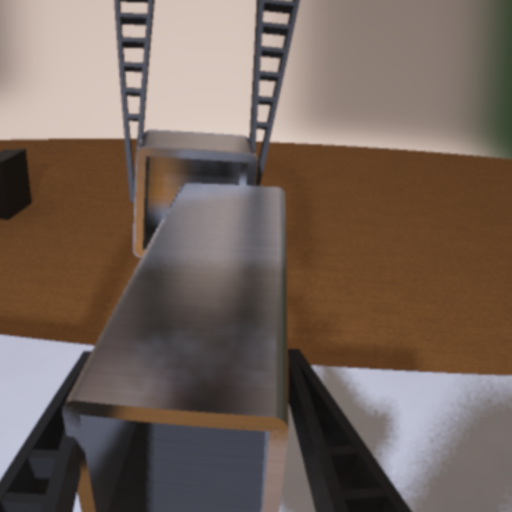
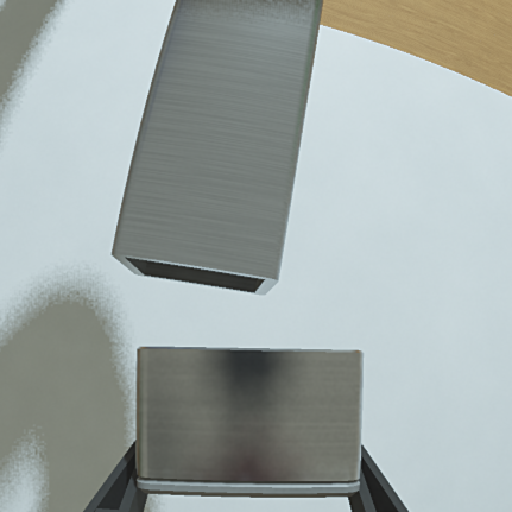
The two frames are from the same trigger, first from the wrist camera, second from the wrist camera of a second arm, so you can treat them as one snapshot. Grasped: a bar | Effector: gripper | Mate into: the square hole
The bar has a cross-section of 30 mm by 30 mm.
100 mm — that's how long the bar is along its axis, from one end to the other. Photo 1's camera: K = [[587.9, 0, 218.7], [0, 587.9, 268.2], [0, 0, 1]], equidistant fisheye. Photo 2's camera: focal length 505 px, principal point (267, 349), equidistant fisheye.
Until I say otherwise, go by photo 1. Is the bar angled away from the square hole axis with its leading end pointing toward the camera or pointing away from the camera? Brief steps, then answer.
If it were straight, the bar would be seen about 24° from end-on
It's seen about 22° from end-on
Its tail end leans 24 - 22 = 2° toward the camera, so its leading end points away from the camera
Answer: away
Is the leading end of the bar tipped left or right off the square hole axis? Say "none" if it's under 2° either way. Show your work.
Leading end at (230, 234)
50 mm back along its center line: (212, 319)
If it were straight, that would be at (244, 326)
The difference has a component of 31.5 px left
At about 4.68 px/mm, that's 31.5 / 4.68 = 6.7 mm
Its tail end leans asin(6.7 / 50) = 8° that way, so its leading end points right
Answer: right
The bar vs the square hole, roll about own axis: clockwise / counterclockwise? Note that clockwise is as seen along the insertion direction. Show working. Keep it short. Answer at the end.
Across its leading end, its midline runs from (179, 232) to (282, 237)
Matched to the square hole, that would run from (179, 228) to (282, 240)
So it's rolled about 4° counterclockwise
Answer: counterclockwise
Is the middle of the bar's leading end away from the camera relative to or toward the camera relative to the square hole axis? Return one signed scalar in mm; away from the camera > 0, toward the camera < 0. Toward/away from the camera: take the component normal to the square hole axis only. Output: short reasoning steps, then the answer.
Photo 1: leading end at (230, 234), square hole at (193, 207)
Photo 2: leading end at (197, 276), square hole at (250, 350)
Let g be the gap along the axis, d the offset away from photo 1's camera, and s the offset to the right in photo 1
s ≈ 10.4 mm
In photo 1 it looks 8.0 mm out along the axis: 0.35 g + 0.93 d - 0.08 s = 8.0
In photo 2 it looks 14.3 mm out along the axis: 1.0 g - 0.02 d = 14.3
Solving: g = 14.4 mm, d = 4.1 mm
Answer: 4.1
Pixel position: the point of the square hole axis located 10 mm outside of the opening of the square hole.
(193, 219)
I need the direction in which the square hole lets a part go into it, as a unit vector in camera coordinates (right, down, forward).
[-0.04, -0.45, 0.89]
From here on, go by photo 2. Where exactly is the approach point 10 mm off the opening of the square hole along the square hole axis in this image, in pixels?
(251, 298)
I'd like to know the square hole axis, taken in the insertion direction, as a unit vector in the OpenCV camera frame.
[-0.02, 1.00, -0.02]
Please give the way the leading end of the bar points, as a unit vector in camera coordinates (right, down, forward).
[-0.16, 0.99, 0.00]
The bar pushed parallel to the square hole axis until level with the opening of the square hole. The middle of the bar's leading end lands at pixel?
(195, 349)
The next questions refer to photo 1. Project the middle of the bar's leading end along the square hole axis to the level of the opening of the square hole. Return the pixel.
(228, 216)
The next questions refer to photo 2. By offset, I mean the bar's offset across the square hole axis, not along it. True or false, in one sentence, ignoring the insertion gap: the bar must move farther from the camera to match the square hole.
False, it must not move farther from the camera.
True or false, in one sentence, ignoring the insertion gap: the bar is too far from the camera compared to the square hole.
True, it is too far from the camera.
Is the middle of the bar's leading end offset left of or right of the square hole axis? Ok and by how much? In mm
left, 10.7 mm
